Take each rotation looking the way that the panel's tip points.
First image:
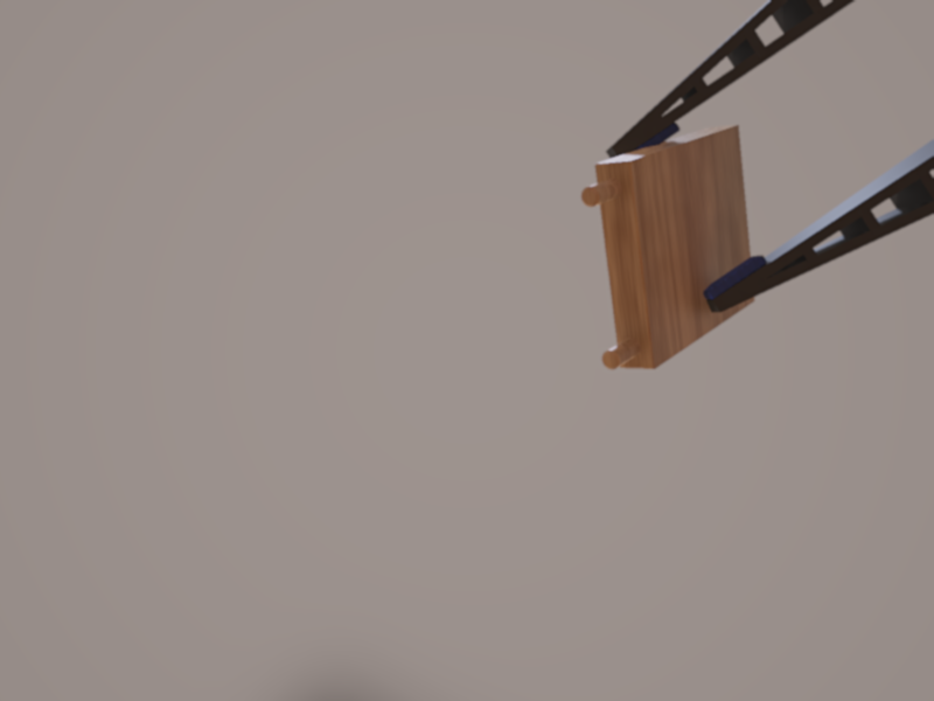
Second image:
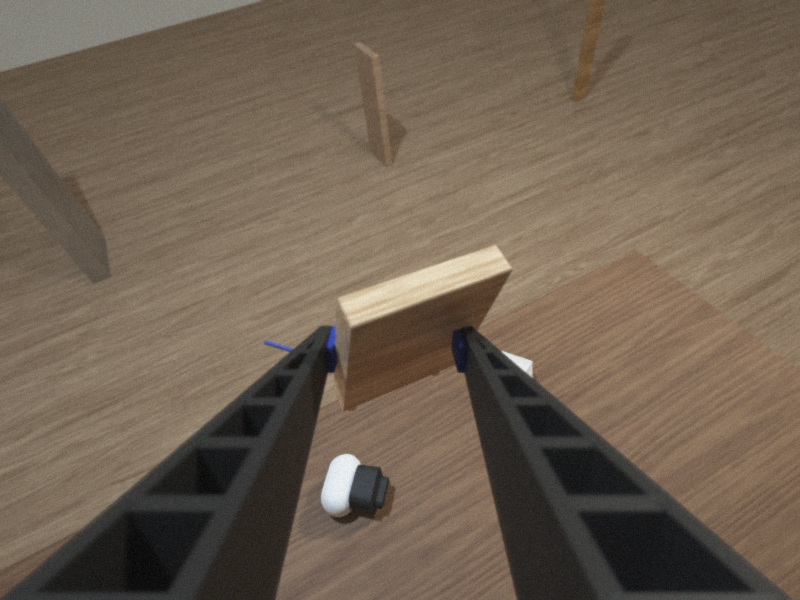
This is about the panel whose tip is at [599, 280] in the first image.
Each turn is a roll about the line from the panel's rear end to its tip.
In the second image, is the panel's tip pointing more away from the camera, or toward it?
away
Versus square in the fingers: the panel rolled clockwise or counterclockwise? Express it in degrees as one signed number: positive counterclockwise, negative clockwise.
+26
